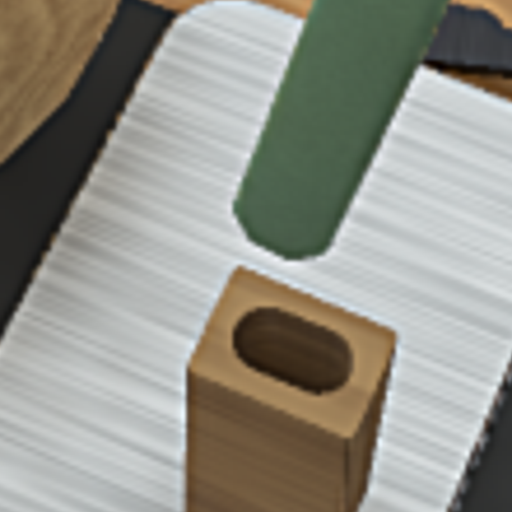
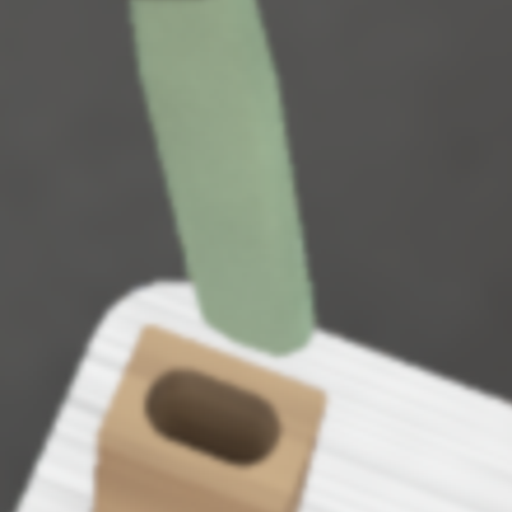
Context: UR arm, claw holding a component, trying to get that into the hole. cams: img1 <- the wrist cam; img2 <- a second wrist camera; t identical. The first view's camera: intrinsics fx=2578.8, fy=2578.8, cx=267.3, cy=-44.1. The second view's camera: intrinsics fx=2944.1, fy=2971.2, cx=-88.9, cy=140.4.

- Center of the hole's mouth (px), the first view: [293, 350]
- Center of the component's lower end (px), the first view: [274, 240]
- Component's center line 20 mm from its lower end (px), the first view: [318, 140]
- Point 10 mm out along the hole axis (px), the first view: [298, 307]
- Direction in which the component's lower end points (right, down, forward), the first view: [-0.18, 0.51, 0.84]
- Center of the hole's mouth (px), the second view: [212, 417]
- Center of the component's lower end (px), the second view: [260, 336]
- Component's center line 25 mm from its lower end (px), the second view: [234, 206]
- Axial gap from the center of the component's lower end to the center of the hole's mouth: 21.8 mm
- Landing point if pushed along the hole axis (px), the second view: [243, 429]
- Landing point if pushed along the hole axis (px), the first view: [265, 338]
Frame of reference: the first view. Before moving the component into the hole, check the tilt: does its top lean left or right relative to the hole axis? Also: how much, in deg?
8 degrees right
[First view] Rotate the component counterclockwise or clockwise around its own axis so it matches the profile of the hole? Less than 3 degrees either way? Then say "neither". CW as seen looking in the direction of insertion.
neither
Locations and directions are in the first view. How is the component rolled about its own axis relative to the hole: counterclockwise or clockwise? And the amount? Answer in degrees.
1 degree clockwise
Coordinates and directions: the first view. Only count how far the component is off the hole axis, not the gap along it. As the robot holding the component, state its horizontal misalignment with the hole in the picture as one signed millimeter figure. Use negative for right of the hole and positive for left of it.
+2.8 mm
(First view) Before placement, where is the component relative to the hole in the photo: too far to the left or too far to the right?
It's too far to the left.
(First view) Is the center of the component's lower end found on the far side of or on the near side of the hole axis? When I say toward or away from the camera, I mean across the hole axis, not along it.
Far side
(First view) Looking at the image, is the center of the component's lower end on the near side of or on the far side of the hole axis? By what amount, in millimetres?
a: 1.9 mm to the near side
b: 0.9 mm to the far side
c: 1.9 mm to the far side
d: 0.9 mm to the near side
b
